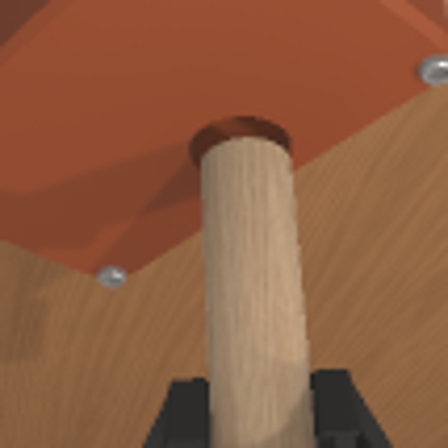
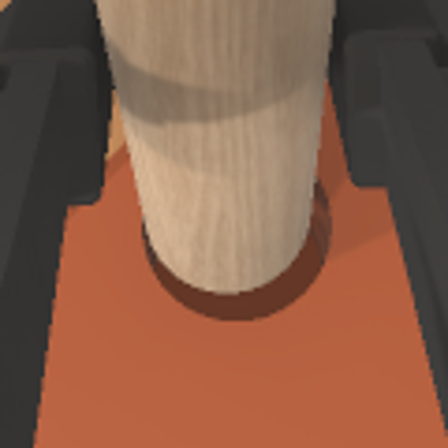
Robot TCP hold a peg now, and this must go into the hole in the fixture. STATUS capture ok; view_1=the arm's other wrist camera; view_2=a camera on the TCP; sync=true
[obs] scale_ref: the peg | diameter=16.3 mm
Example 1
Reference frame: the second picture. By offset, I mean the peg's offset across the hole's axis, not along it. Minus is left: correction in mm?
1 mm
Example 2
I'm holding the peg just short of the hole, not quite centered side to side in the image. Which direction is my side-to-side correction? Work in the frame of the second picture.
Rightward.
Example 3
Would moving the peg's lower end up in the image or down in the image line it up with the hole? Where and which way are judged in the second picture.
Down
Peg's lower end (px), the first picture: (245, 165)
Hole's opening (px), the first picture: (240, 149)
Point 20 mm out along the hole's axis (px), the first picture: (245, 239)
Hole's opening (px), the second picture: (237, 224)
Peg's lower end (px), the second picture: (227, 208)
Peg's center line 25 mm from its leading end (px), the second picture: (224, 137)
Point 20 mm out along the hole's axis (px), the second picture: (235, 172)
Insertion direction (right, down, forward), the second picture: [-0.01, 0.45, 0.89]
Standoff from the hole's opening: 3 mm
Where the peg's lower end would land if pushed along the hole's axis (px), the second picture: (228, 216)
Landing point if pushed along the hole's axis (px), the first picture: (245, 151)
